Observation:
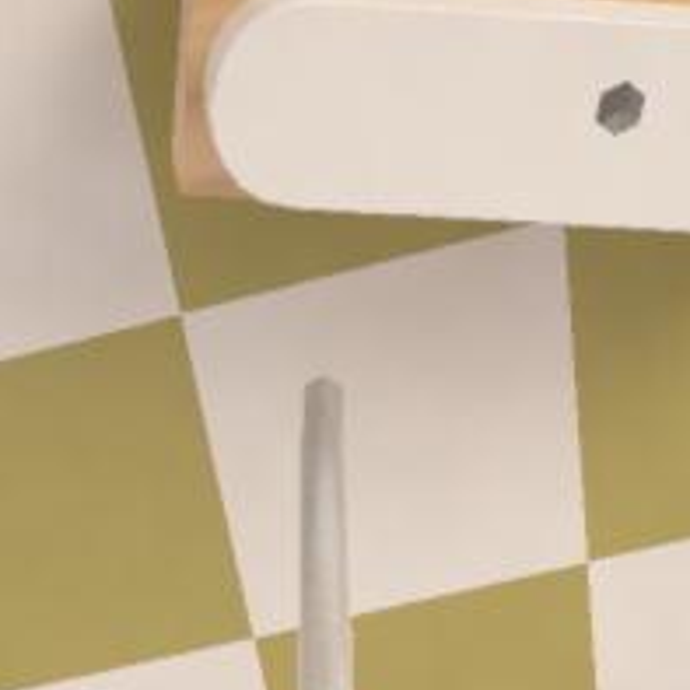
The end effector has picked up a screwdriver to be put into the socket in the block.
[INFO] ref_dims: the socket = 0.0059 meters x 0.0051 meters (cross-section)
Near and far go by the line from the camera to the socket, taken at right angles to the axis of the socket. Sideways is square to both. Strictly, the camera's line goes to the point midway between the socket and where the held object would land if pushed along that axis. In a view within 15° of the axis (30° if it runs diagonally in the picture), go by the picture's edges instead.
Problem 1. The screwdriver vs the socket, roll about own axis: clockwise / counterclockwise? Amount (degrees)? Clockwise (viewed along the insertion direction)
Counterclockwise, 3 deg

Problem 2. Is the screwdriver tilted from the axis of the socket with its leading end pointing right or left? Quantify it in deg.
Right, 7 deg

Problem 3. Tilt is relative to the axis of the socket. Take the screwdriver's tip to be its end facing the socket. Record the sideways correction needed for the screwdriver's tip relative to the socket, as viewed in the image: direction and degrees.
Left, 7°

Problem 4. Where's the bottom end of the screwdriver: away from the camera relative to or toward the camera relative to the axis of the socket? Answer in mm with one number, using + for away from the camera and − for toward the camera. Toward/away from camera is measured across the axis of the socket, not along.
8.2

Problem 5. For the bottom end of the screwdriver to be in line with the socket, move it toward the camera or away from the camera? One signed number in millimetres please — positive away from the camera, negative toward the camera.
-8.2

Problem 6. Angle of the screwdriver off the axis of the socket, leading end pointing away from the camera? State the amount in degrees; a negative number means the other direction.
-1

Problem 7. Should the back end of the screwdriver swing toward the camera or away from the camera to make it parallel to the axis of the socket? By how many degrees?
Toward, 1 deg
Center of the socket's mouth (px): (620, 109)
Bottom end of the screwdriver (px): (322, 394)
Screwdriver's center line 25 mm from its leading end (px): (323, 504)
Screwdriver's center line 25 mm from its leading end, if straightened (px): (346, 486)
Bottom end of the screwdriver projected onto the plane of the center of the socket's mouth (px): (317, 376)
